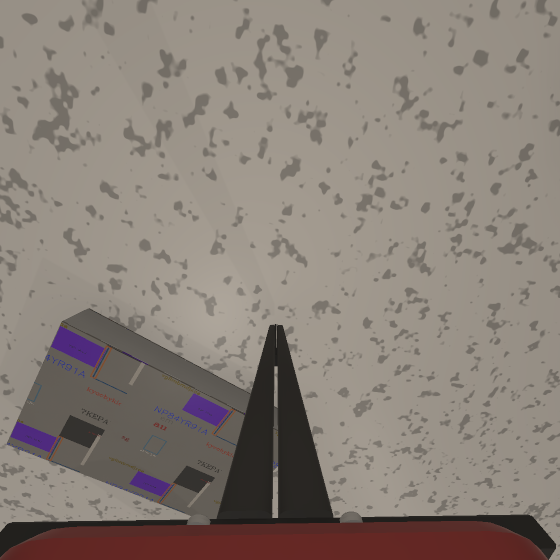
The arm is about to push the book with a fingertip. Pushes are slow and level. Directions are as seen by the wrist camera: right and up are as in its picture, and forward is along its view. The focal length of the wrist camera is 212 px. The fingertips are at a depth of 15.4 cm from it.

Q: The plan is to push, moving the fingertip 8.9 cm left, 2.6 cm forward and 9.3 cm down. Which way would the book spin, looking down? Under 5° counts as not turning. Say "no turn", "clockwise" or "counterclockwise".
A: clockwise
